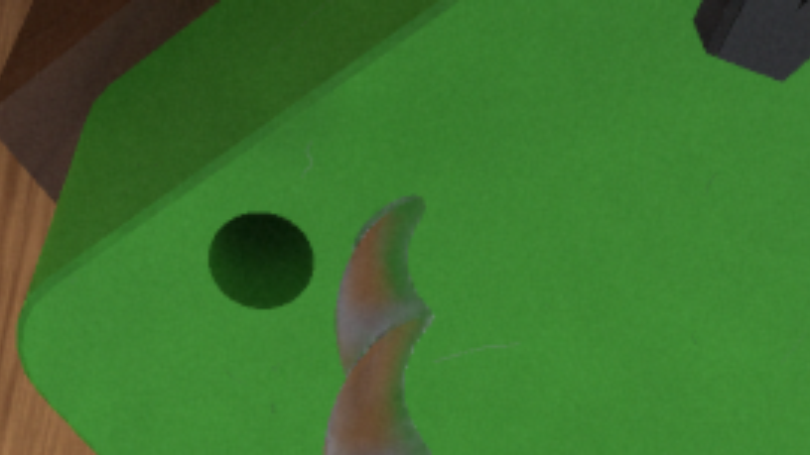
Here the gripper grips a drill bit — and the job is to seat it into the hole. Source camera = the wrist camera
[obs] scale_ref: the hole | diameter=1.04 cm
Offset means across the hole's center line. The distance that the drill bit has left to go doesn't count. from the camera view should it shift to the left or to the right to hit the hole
to the left

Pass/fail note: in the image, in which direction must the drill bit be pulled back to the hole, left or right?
Left

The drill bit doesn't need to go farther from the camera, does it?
Yes, it does.
